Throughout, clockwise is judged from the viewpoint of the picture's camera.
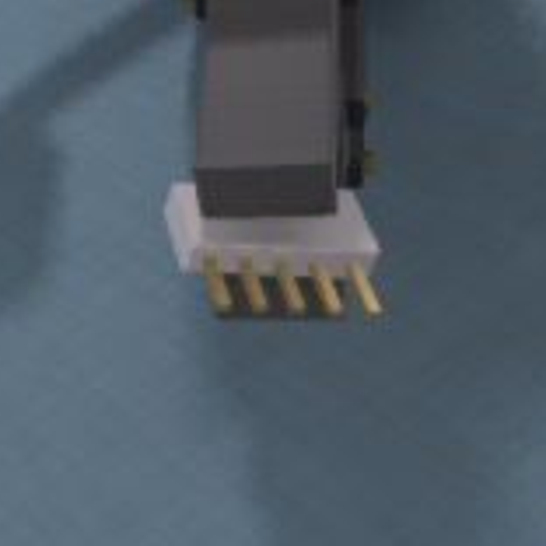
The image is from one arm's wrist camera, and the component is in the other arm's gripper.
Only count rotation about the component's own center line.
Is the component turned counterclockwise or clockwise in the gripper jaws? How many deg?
Clockwise, 19.7°

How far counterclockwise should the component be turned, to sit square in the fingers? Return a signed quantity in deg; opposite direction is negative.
19.7

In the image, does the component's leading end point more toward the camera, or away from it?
Toward
